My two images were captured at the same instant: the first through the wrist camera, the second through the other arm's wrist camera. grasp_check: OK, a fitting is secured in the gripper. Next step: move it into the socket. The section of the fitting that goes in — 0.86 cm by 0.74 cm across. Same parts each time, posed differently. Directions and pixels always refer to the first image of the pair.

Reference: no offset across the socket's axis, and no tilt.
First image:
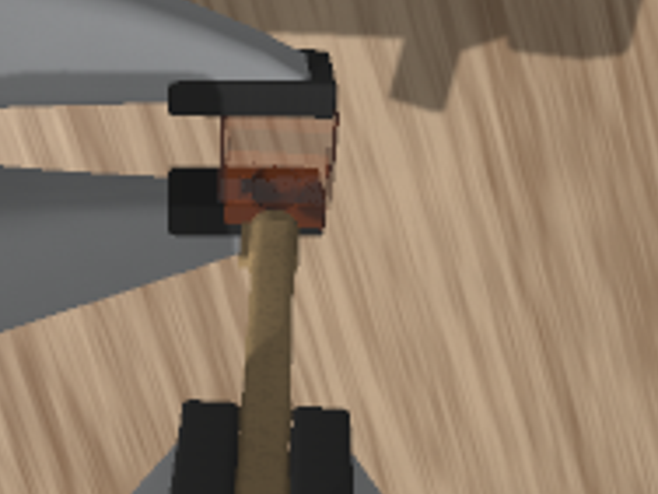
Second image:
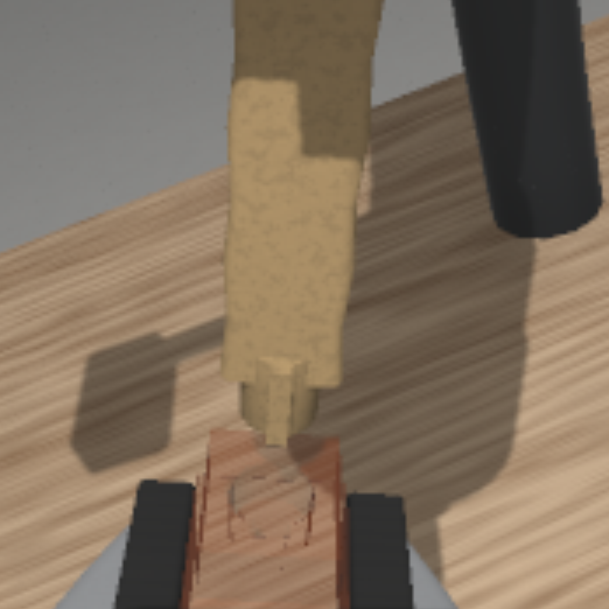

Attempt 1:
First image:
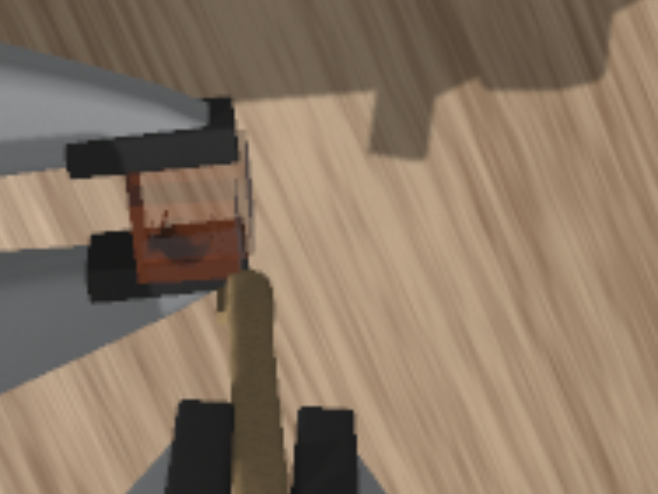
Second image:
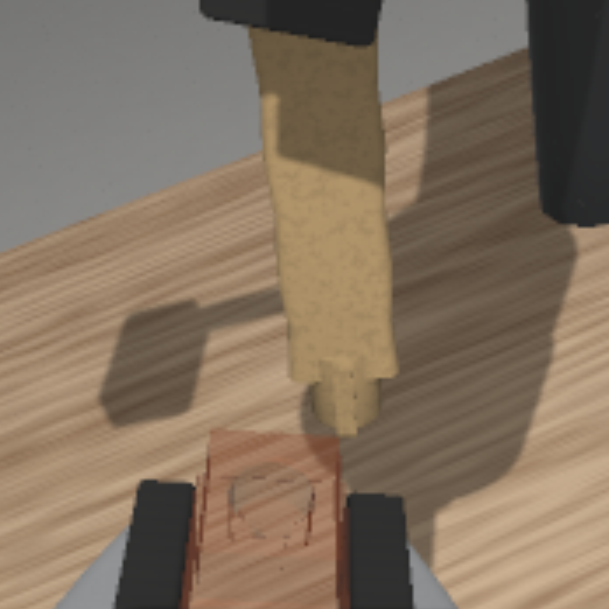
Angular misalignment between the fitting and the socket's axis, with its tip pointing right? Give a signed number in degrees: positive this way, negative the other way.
-2.0
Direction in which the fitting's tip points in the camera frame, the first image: [-0.05, -0.29, 0.96]
